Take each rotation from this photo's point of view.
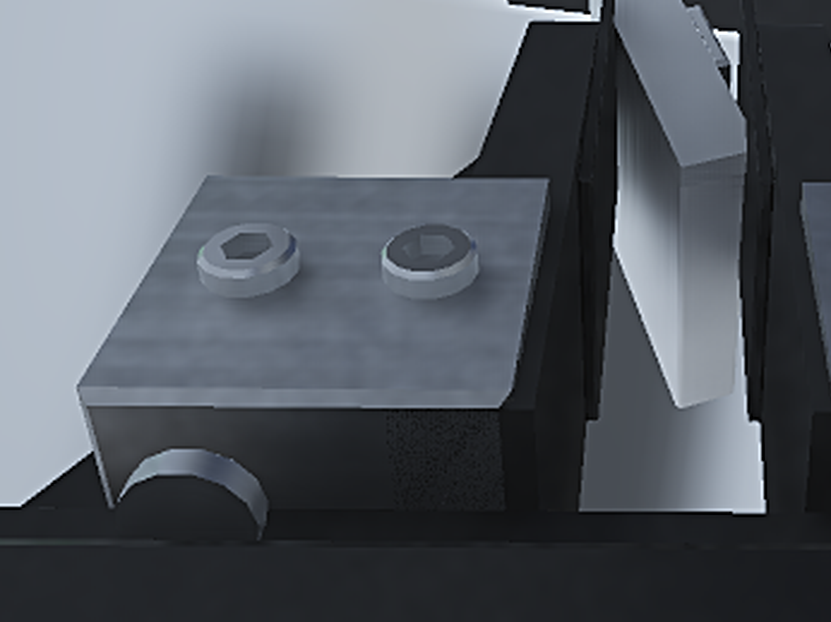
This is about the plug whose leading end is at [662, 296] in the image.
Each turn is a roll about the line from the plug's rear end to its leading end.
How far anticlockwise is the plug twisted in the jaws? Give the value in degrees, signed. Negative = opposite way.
18.8
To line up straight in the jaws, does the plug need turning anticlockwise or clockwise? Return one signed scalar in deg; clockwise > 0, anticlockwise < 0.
18.8
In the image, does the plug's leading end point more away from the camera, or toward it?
away
